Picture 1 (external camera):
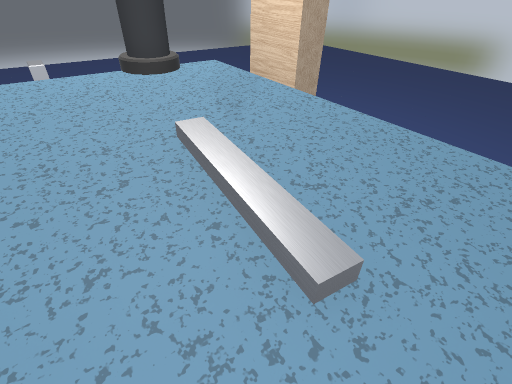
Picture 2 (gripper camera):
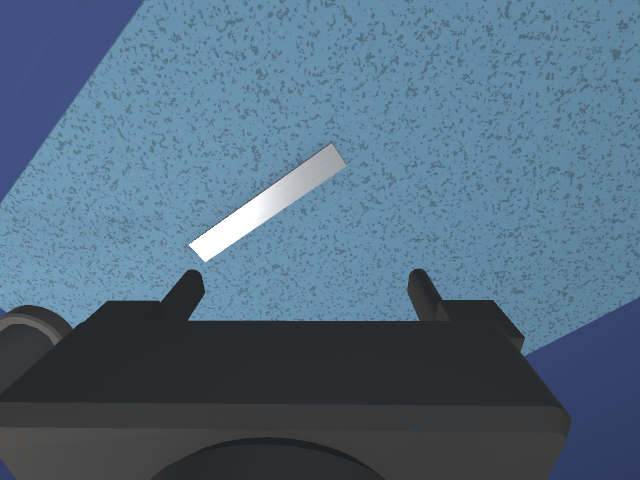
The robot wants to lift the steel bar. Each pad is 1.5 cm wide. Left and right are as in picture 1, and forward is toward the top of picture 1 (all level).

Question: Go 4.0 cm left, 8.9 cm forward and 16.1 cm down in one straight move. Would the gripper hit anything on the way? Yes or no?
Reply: No
